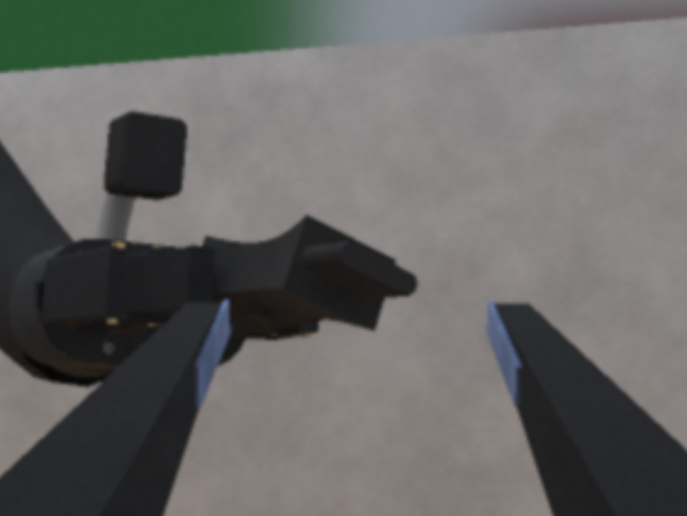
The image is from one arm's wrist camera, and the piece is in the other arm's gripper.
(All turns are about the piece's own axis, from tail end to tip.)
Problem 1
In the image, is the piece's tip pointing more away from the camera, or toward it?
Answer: Toward

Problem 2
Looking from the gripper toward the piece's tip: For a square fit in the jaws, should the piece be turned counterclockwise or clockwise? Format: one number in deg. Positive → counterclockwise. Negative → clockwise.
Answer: -17
